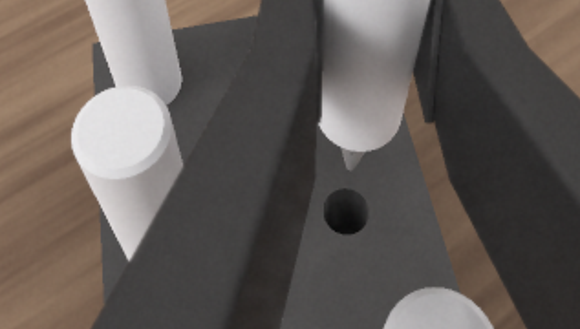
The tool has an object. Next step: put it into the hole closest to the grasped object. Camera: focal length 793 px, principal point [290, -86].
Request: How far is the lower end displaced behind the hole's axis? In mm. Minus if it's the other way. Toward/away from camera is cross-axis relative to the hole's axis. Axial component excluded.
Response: 3.2
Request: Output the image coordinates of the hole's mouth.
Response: [346, 211]
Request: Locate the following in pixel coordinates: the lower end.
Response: [350, 166]
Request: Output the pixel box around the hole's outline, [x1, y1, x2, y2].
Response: [323, 188, 368, 234]
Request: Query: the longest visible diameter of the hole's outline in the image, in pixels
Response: 47 px
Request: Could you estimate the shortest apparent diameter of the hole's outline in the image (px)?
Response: 45 px
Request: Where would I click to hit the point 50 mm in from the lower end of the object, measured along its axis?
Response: [371, 19]
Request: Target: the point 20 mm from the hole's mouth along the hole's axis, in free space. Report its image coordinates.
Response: [352, 170]
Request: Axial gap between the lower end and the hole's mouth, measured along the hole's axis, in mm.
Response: 14.3 mm
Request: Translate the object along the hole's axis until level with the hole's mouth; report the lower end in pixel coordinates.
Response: [346, 194]
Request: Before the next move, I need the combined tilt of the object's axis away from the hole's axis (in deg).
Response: 0 degrees
